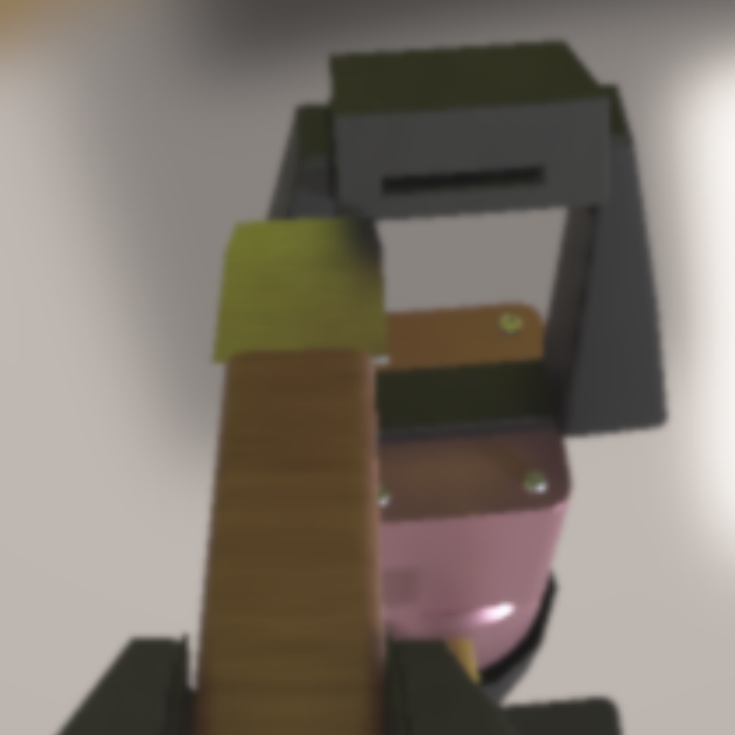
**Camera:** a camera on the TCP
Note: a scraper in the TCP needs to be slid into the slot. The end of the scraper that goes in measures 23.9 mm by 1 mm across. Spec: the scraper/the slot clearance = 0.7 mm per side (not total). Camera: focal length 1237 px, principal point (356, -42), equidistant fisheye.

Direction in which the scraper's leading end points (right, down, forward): [-0.01, -0.42, 0.91]
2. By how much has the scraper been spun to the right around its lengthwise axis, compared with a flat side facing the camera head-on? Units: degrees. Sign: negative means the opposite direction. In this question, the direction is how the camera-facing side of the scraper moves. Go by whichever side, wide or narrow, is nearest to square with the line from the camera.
-6
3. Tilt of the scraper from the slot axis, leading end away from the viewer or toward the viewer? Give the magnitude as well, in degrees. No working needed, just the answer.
14° toward
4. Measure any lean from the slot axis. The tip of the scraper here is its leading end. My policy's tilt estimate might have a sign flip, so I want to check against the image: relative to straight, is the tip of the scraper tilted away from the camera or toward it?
The tip is tilted toward the camera.
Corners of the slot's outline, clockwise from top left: (381, 178), (542, 167), (542, 182), (382, 193)
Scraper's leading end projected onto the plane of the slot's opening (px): (304, 219)
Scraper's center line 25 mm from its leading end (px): (301, 325)
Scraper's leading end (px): (304, 220)
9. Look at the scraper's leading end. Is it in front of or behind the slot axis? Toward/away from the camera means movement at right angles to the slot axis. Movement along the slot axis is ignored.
Behind
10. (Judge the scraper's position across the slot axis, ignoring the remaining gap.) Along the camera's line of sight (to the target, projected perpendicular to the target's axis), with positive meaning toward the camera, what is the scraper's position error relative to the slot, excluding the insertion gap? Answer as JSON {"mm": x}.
{"mm": -2}
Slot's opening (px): (462, 180)
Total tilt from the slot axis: 14°
